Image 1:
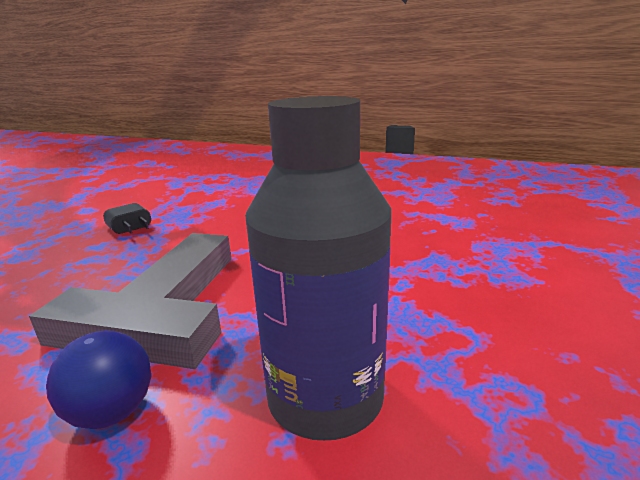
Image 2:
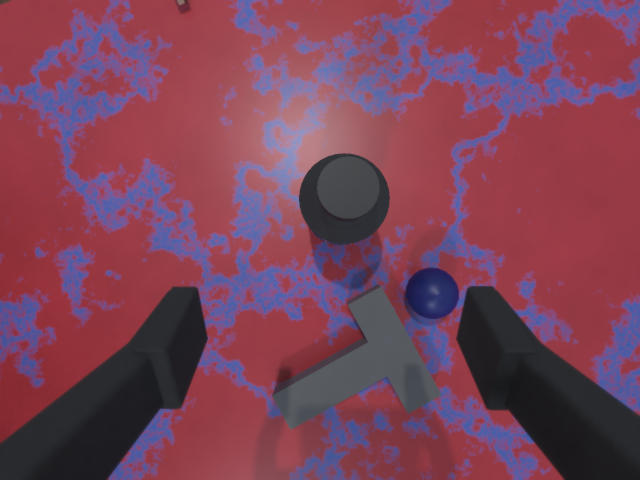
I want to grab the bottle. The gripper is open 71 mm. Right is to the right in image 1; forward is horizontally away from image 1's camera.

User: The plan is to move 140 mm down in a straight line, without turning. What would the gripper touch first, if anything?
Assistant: Nothing
